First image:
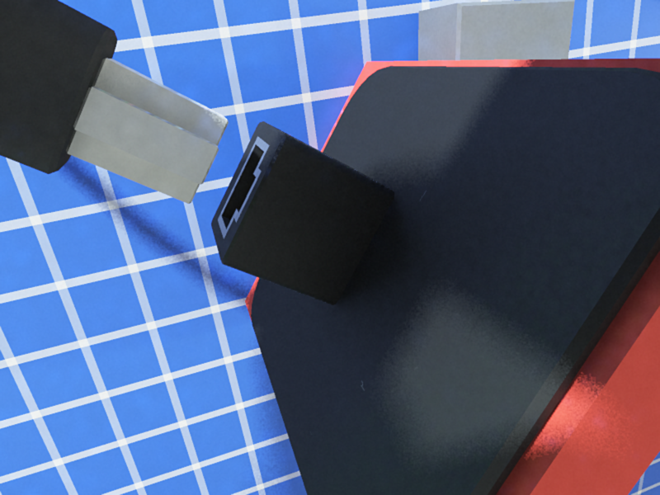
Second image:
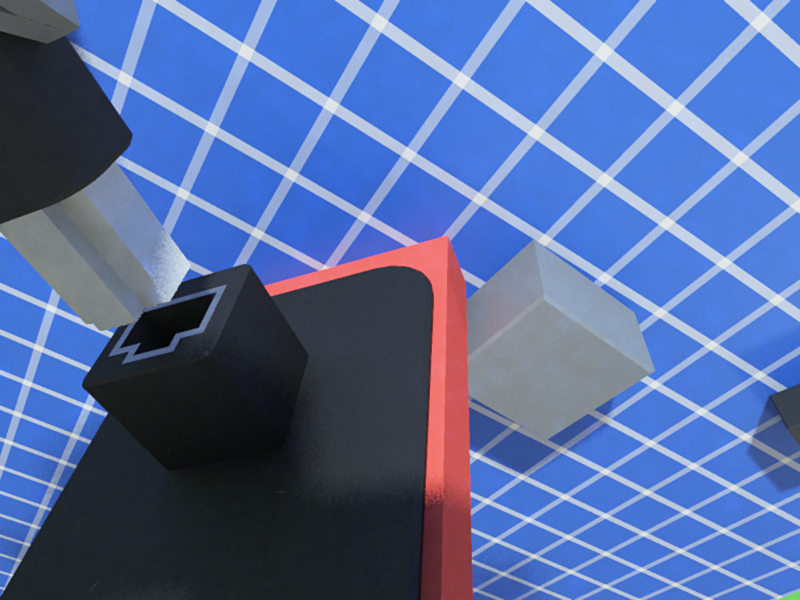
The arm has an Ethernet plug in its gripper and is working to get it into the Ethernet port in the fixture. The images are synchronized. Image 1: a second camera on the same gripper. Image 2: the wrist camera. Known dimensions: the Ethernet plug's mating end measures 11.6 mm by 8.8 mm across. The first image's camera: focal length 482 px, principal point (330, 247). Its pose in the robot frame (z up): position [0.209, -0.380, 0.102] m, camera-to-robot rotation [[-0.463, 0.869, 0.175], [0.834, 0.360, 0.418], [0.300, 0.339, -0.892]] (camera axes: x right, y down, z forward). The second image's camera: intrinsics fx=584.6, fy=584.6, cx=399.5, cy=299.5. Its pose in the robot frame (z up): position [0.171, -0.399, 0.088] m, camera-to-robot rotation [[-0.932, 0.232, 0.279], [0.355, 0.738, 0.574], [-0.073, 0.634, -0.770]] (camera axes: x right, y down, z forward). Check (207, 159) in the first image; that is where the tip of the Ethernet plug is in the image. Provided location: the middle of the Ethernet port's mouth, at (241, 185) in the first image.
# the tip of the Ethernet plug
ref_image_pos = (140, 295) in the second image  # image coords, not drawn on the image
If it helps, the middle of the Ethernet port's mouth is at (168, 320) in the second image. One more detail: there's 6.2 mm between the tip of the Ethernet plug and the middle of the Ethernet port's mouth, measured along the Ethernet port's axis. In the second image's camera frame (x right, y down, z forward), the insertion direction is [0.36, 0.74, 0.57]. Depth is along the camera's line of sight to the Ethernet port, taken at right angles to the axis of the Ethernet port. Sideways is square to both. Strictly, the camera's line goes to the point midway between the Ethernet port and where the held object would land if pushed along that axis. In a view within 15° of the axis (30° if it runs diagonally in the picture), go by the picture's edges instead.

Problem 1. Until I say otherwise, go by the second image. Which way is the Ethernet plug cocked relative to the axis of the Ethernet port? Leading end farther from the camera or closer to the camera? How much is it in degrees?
0°
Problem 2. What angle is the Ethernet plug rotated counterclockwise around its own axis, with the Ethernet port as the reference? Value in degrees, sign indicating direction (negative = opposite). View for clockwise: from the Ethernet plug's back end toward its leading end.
0
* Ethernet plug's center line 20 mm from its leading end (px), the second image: (13, 141)
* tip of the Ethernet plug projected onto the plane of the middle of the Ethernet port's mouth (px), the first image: (250, 179)
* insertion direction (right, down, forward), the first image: [0.83, 0.36, 0.42]
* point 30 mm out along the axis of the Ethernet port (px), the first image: (7, 79)
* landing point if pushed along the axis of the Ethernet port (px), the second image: (171, 333)
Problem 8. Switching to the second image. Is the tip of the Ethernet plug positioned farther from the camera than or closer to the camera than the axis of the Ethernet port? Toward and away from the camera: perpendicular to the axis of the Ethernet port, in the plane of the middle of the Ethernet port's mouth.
closer
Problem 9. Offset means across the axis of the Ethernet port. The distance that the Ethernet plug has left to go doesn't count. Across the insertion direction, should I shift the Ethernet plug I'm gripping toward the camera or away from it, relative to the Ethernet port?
I should shift it away from the camera.
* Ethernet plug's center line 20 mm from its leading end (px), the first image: (42, 82)
